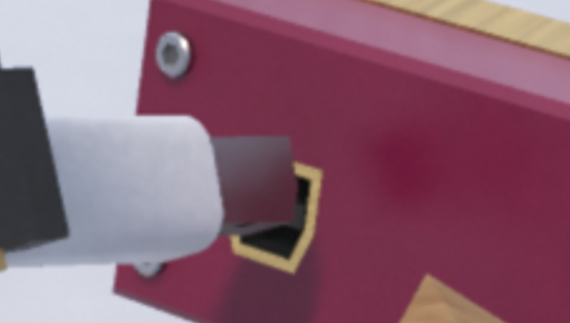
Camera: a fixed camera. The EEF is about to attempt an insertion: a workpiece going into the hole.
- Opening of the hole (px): [270, 210]
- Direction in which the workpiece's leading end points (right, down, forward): [0.73, -0.05, 0.68]
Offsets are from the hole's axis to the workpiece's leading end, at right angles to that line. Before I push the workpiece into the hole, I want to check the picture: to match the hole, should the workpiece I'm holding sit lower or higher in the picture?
lower
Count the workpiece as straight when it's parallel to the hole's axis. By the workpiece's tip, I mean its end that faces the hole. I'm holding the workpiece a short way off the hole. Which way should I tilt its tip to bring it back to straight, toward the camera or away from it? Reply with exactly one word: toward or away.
toward
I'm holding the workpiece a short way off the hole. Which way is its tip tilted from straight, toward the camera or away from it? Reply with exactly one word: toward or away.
away
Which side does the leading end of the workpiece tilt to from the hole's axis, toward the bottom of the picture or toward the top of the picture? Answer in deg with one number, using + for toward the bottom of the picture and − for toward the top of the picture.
4
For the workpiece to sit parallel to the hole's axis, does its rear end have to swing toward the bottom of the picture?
Yes
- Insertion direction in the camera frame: [0.76, -0.13, 0.64]
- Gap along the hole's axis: 9.2 mm
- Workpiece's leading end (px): [263, 187]
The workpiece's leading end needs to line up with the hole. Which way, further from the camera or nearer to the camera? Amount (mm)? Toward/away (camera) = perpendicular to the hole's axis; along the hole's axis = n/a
7.7 mm further
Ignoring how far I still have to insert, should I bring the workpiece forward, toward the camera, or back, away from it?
I should bring it back.
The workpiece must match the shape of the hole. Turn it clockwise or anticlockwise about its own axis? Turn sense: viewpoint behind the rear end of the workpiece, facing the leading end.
Clockwise
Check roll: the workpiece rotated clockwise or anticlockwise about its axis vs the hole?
Anticlockwise
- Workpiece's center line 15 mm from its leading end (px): [150, 189]
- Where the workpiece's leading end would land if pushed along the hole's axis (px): [332, 178]
